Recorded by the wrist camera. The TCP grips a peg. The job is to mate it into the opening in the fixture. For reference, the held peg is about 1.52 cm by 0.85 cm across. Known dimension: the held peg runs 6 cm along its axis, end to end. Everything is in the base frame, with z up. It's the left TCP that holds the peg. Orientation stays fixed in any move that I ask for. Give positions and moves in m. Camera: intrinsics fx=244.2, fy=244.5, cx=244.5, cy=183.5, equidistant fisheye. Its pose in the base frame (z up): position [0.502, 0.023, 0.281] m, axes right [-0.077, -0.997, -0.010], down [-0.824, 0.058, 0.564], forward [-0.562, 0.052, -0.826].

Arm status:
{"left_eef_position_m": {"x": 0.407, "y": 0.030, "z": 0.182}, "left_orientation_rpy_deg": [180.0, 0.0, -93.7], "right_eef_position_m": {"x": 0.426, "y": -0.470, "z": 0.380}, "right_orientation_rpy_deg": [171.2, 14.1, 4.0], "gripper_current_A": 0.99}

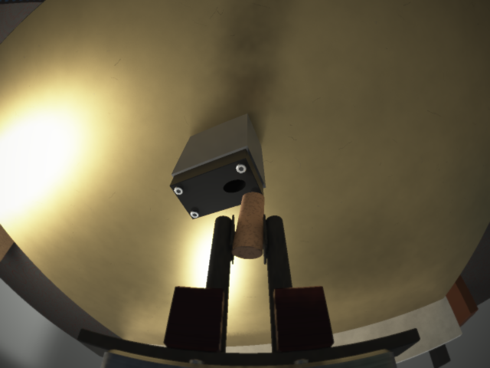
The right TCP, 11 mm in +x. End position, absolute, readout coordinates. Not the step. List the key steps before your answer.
Now at {"x": 0.426, "y": -0.470, "z": 0.380}
Move by {"x": 0.011, "y": 0.000, "z": 0.000}
x: 0.426 + 0.011 = 0.437
y: -0.470 + 0.000 = -0.470
z: 0.380 + 0.000 = 0.380
So: {"x": 0.437, "y": -0.470, "z": 0.380}

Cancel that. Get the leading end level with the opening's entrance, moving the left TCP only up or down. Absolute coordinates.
{"x": 0.407, "y": 0.030, "z": 0.174}
